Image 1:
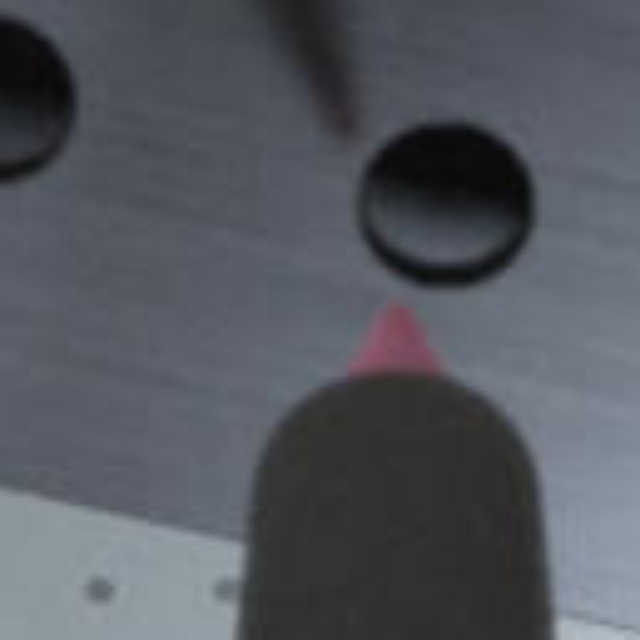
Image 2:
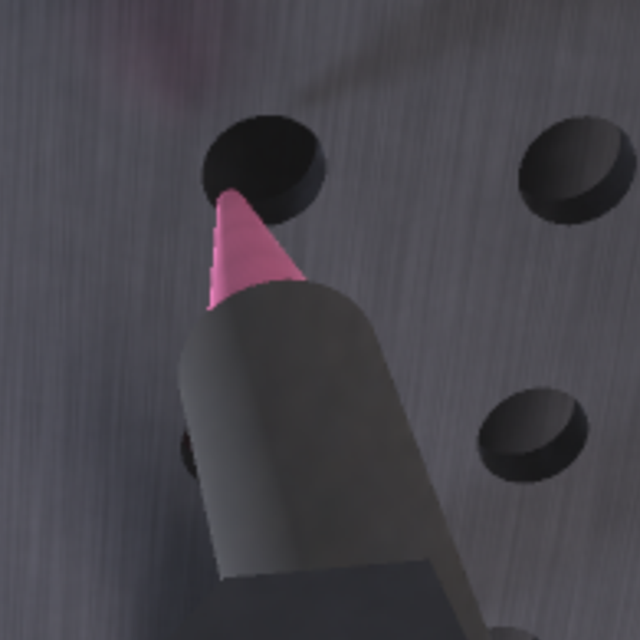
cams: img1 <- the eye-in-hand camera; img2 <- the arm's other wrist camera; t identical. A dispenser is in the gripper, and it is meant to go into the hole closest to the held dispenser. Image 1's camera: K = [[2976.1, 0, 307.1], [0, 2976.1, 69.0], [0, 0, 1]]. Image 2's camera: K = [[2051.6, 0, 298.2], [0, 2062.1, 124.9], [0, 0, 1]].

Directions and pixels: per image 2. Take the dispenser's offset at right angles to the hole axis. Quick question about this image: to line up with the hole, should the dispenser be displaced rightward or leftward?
It should be displaced rightward.
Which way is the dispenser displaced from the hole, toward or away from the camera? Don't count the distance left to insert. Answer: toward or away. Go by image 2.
toward
